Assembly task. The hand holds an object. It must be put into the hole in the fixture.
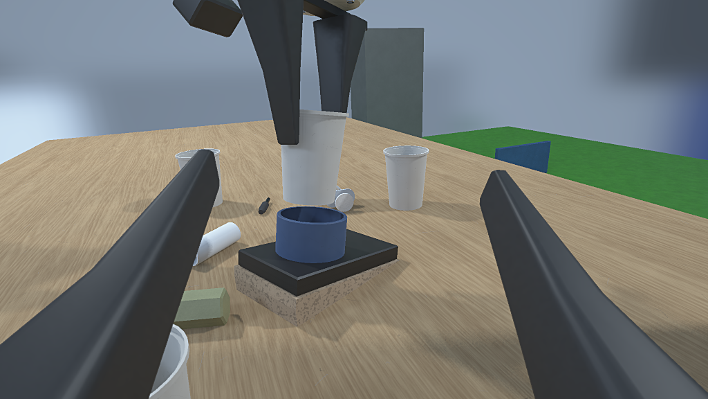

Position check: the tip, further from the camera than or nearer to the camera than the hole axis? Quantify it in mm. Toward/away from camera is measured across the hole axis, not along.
Unclear from this view: probably between 4 mm nearer and 8 mm further. I'd look again from closer, or from another side.
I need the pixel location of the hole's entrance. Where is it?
(312, 214)
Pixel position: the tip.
(308, 199)
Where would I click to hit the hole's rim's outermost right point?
(343, 215)
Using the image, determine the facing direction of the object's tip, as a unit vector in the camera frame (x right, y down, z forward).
[-0.08, 0.98, 0.21]
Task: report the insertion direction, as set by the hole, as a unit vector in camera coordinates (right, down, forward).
[-0.08, 0.98, 0.20]
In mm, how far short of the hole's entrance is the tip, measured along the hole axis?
10 mm
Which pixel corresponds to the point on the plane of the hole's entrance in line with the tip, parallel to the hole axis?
(308, 213)
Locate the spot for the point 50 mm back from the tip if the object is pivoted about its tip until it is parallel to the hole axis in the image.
(313, 122)
